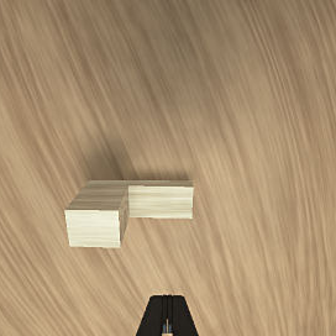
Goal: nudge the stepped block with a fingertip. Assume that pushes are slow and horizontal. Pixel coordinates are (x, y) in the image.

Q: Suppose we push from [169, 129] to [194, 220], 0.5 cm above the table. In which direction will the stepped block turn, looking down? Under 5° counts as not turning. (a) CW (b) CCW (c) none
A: a
